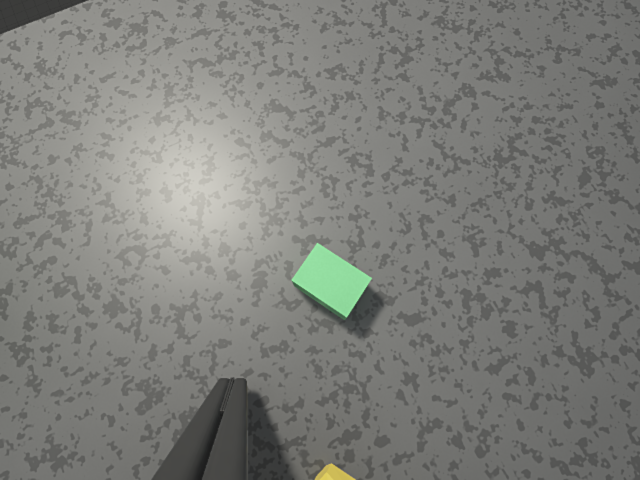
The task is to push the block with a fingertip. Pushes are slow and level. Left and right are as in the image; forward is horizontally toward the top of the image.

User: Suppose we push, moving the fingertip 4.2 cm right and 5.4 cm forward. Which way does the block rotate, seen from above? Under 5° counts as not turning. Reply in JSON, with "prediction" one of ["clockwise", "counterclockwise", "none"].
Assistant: {"prediction": "clockwise"}

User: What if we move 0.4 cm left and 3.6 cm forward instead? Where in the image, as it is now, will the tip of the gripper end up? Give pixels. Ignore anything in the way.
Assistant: (229, 298)

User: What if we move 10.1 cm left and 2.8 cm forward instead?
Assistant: (10, 317)
